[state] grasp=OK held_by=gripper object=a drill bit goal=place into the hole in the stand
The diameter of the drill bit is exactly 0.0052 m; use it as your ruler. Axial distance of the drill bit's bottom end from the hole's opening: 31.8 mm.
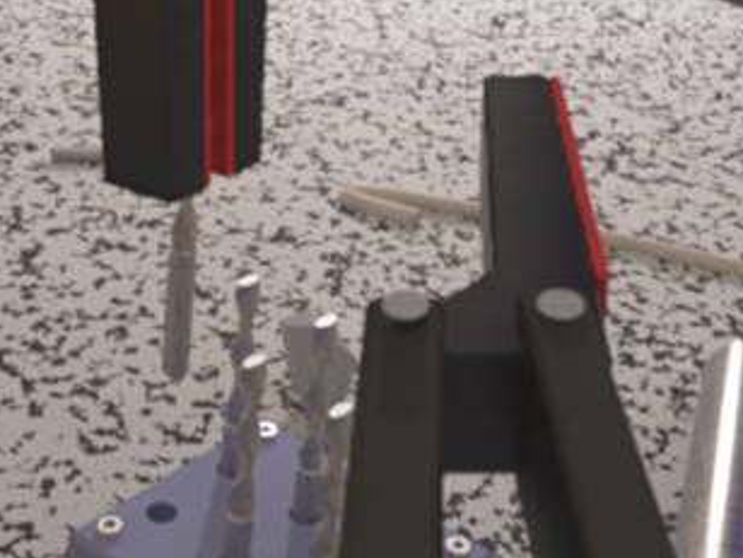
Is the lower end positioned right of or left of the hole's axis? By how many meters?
0.0007 m right
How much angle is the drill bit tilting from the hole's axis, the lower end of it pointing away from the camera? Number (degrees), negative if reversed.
0
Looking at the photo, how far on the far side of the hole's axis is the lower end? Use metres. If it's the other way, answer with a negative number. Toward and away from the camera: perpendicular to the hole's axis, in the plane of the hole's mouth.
0.0001
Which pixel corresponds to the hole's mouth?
(161, 512)
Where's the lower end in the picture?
(174, 371)
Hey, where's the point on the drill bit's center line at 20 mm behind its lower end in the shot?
(181, 276)
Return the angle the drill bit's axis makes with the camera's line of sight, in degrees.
57
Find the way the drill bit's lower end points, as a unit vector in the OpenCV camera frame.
[-0.11, 0.93, 0.35]
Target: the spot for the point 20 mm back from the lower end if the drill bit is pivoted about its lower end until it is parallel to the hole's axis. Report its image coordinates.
(181, 276)
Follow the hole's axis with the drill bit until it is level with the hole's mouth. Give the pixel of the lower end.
(165, 512)
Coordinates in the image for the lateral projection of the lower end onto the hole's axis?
(171, 371)
